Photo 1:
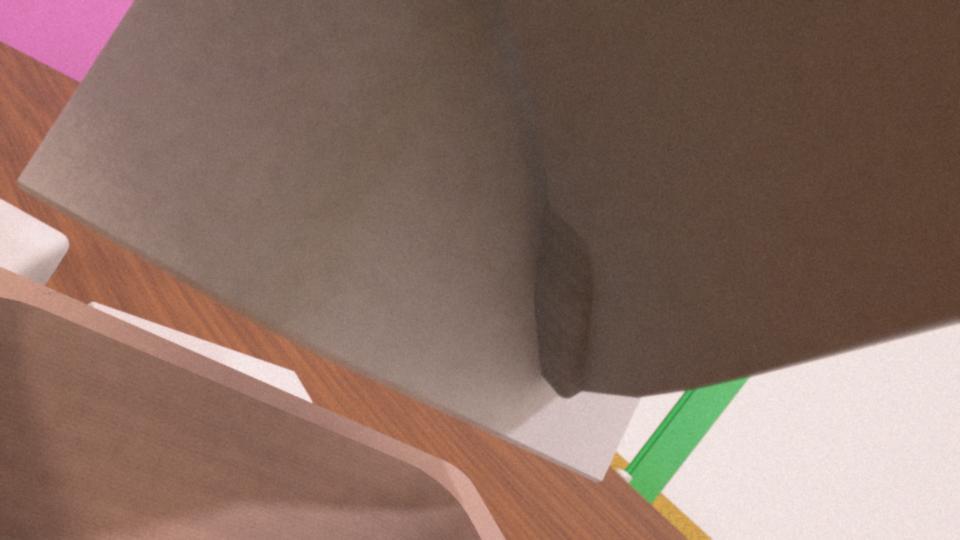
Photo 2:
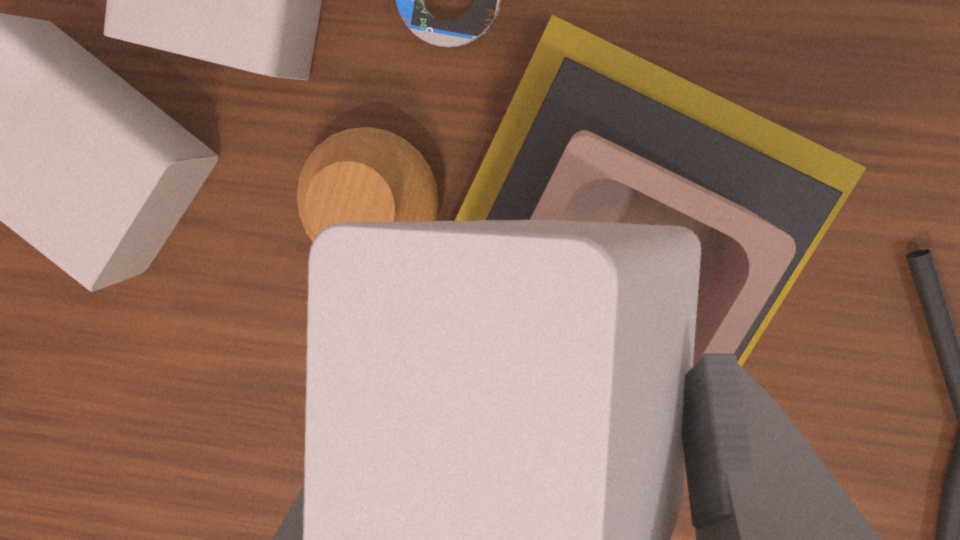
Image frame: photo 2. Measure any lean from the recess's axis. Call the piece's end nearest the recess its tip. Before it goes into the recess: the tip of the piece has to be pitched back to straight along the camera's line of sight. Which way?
Toward the lens

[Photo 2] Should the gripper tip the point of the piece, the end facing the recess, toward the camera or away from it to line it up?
Toward the camera

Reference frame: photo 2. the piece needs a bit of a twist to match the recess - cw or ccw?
cw

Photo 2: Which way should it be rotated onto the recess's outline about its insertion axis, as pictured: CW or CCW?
CW

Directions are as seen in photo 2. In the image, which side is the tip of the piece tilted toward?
Right

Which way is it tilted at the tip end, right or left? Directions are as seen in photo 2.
right

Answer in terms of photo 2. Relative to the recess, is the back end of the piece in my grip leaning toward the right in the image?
No
